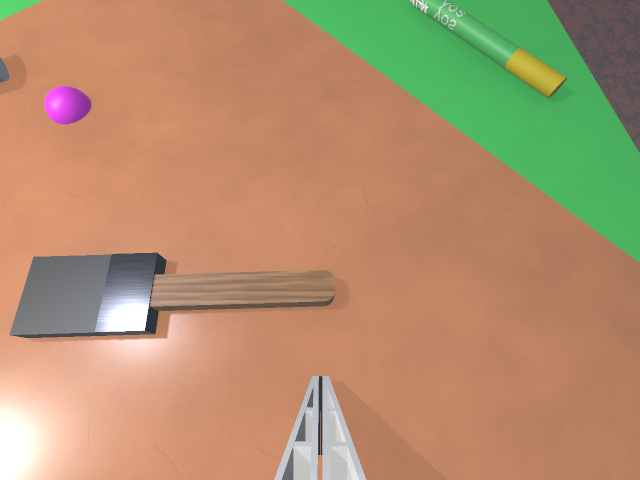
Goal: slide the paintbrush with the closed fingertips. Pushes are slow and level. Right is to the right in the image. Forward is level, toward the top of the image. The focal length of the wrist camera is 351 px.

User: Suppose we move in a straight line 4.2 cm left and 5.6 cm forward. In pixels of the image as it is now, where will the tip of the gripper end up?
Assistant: (246, 284)

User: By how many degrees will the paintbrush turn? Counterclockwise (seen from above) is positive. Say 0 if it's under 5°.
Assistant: 12
